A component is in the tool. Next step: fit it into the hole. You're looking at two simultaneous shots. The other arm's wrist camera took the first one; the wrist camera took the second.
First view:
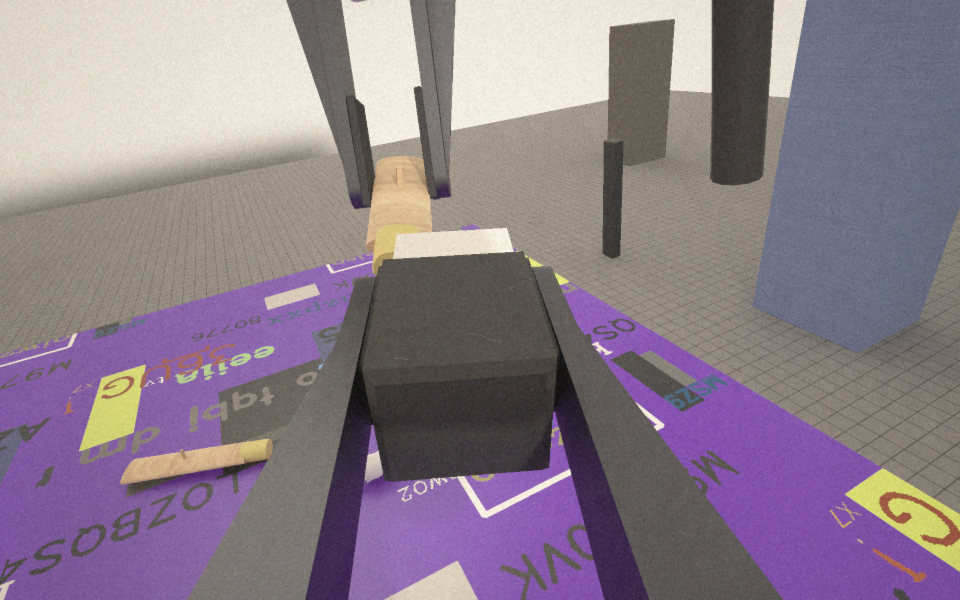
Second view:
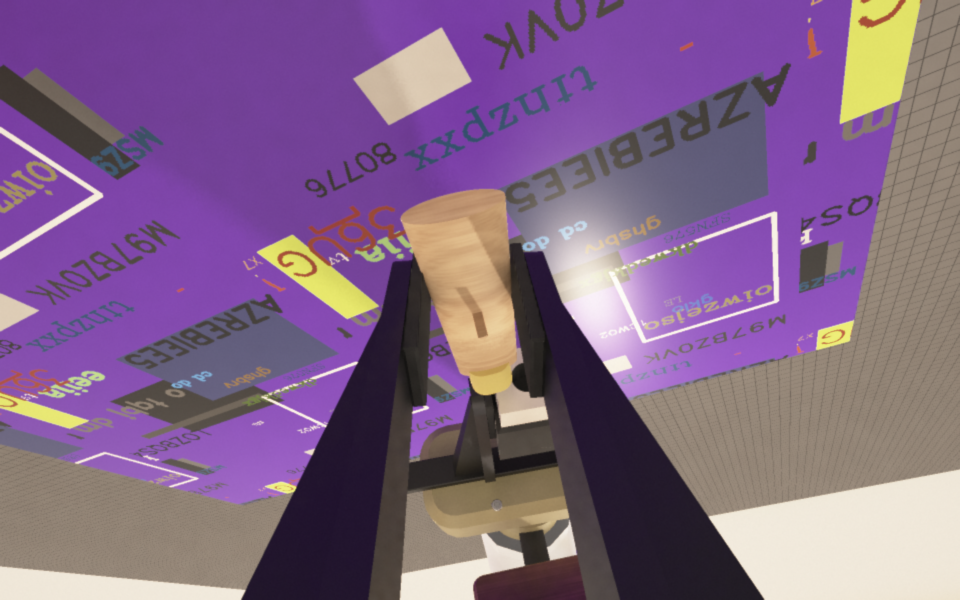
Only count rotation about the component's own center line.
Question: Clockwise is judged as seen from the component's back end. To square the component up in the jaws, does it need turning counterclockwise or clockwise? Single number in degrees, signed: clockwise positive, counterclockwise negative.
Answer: +8.3
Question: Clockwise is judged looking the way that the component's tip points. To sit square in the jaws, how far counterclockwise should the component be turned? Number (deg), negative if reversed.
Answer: -8.3
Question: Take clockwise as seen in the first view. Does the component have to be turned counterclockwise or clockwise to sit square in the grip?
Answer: Counterclockwise
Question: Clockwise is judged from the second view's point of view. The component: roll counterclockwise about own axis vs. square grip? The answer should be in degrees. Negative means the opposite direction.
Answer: +8.3
